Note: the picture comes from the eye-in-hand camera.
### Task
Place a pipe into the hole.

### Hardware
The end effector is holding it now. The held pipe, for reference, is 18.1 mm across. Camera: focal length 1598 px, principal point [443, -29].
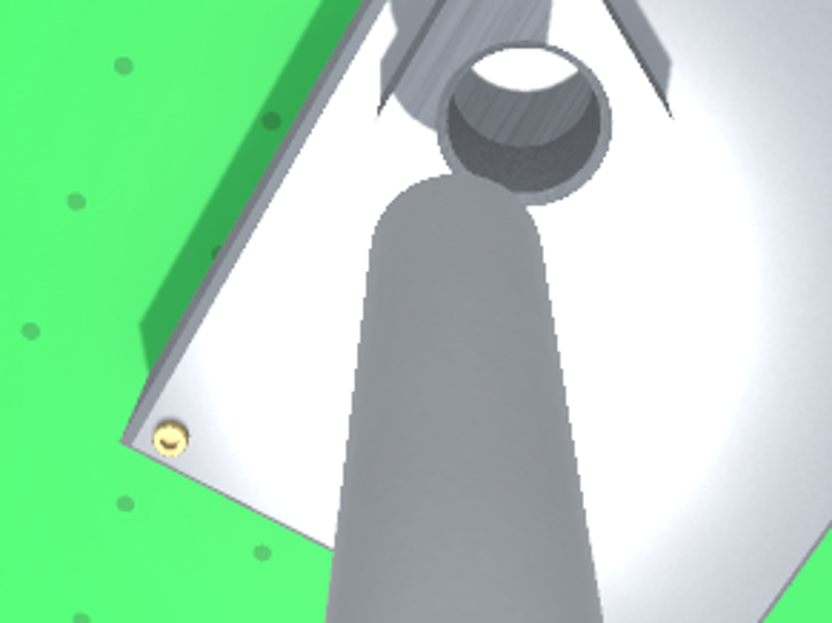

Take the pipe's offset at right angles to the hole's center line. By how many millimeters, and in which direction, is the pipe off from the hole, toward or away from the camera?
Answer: 5.6 mm away from the camera
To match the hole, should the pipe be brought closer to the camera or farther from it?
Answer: Closer
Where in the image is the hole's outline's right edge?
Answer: [601, 126]
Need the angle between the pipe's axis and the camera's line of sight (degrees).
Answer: 22
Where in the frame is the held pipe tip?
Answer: [456, 255]
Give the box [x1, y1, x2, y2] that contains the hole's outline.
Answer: [446, 52, 600, 196]
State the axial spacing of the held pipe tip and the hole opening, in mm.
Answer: 24.4
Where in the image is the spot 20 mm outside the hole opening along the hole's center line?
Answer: [526, 190]
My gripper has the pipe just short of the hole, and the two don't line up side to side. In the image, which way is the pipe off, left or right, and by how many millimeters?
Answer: Left, 7.3 mm
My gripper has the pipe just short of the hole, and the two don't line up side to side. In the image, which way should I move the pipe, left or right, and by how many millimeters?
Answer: Right, 7.3 mm
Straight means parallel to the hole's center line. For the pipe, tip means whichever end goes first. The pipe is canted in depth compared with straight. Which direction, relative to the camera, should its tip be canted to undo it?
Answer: Toward the camera
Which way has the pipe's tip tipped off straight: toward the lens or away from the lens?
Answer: Away from the lens, by 3°.
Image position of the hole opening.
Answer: [523, 125]
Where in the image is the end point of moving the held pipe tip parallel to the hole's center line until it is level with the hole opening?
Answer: [461, 168]
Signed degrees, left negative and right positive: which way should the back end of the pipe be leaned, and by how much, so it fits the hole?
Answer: -2°
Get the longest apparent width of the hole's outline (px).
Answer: 155
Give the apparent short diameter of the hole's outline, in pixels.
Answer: 145
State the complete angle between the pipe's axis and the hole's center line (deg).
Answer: 3
